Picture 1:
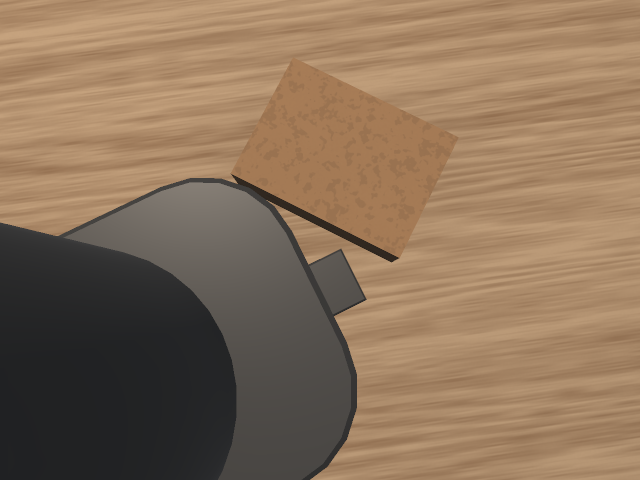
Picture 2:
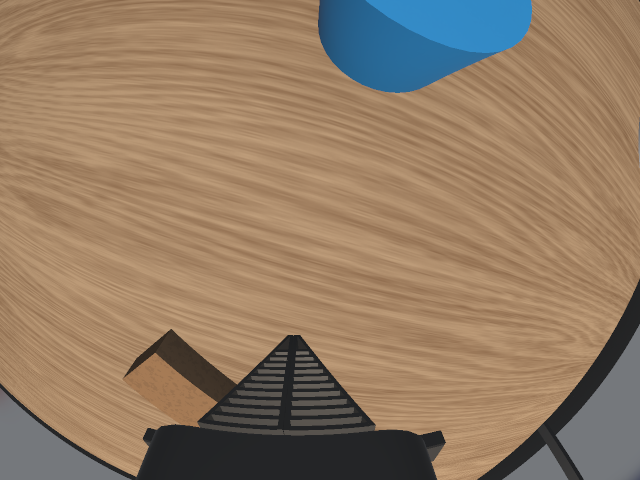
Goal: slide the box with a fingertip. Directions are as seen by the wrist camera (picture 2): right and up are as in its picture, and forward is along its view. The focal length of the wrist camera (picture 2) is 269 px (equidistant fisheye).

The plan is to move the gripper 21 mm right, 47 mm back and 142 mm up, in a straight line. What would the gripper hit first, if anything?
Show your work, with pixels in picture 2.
Path of the gripper's tip: [295, 347] to [343, 2]
Height above the table: 9 mm to 9 mm
After 100 mm, a finger hits the plastic cylinder at [430, 39].
Answer: The plastic cylinder
